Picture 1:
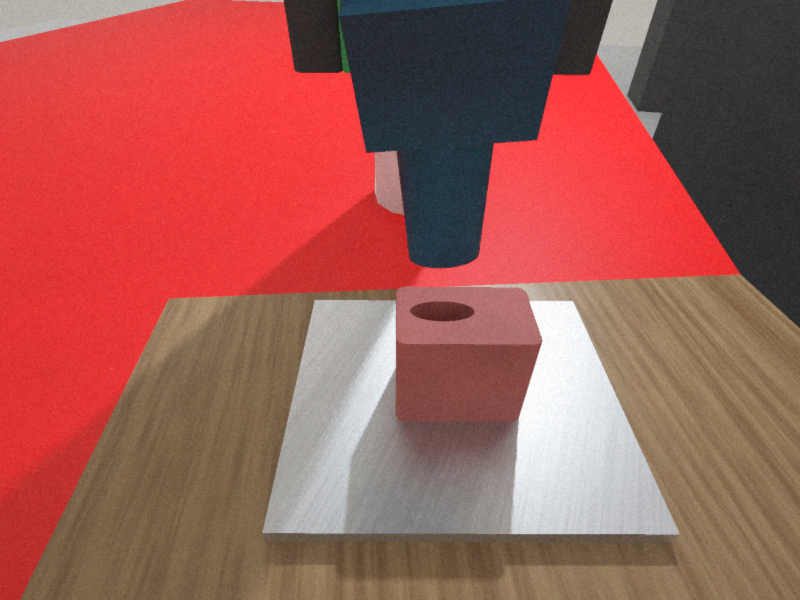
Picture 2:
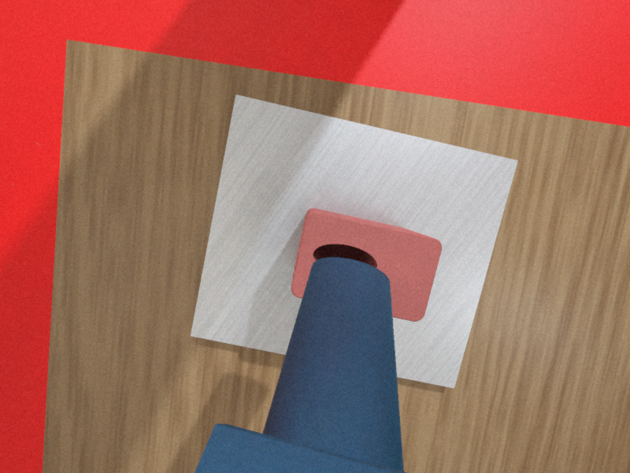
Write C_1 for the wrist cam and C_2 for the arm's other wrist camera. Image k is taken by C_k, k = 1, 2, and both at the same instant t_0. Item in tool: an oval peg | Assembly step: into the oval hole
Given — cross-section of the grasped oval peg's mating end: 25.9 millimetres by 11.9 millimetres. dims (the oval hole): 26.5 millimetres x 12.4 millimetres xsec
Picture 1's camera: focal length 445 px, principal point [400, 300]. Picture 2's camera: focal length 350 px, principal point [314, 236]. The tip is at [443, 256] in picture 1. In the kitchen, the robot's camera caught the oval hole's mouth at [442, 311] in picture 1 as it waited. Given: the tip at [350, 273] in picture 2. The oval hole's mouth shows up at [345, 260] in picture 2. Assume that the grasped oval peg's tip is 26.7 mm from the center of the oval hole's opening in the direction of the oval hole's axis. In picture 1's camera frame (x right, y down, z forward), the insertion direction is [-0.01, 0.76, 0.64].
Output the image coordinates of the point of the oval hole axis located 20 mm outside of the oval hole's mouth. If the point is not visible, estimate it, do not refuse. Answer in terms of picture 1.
[445, 271]

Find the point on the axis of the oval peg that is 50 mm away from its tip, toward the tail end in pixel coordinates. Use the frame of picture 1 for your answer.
[444, 155]

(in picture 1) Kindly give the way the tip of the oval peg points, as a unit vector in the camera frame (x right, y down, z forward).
[0.08, 0.46, 0.88]

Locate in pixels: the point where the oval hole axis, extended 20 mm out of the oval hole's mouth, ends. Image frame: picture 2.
[351, 270]

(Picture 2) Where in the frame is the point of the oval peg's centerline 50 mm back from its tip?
[336, 408]

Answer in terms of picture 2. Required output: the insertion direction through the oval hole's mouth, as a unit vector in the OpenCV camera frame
[-0.02, -0.12, 0.99]

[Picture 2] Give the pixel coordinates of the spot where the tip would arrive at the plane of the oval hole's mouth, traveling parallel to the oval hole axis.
[342, 258]

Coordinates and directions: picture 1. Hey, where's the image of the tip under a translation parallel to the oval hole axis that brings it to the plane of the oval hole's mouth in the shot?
[439, 310]

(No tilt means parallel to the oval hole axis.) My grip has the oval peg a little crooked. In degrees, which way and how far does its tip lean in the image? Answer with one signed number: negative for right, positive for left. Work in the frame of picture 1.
-2°

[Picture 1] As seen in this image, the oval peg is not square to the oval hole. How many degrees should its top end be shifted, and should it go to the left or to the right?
2 degrees, to the right

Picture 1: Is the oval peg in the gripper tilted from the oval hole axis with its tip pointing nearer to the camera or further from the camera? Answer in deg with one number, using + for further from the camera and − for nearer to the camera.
23

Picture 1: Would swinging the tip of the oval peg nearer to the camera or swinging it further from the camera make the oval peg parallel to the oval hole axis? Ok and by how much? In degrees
nearer, 23°
